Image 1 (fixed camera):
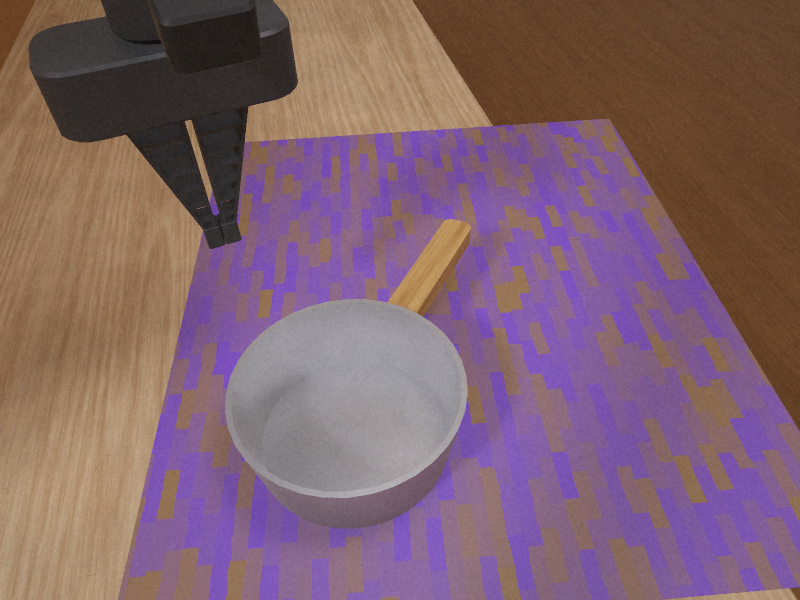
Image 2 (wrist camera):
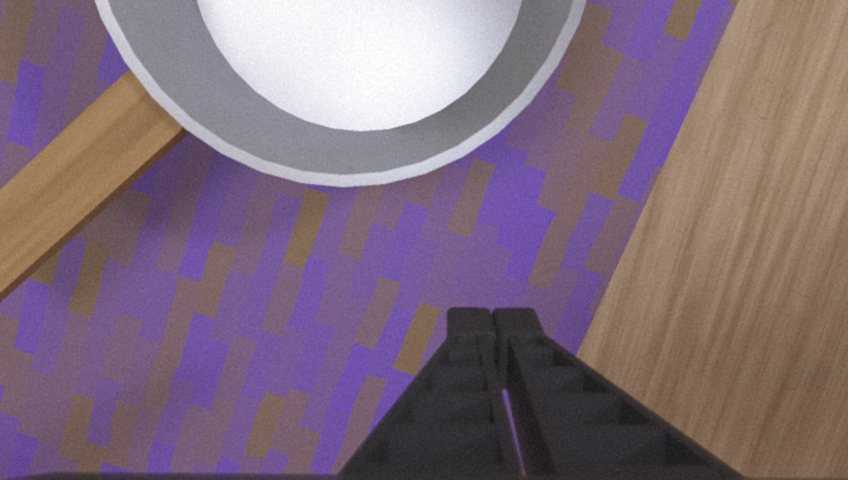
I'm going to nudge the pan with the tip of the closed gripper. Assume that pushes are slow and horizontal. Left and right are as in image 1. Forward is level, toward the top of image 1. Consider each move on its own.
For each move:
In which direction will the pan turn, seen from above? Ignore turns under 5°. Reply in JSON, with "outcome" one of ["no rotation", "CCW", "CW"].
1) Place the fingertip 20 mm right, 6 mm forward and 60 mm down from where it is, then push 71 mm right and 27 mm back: {"outcome": "CW"}
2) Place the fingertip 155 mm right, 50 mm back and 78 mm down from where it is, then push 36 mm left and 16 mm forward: {"outcome": "CCW"}
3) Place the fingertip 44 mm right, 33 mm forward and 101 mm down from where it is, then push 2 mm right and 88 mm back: {"outcome": "CCW"}
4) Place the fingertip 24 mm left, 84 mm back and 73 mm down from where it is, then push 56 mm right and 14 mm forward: {"outcome": "no rotation"}
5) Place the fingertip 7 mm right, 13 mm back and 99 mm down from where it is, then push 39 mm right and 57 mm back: {"outcome": "CCW"}
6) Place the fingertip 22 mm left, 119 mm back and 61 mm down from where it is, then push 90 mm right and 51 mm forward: {"outcome": "no rotation"}
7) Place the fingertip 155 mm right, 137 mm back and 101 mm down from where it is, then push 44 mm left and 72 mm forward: {"outcome": "CCW"}
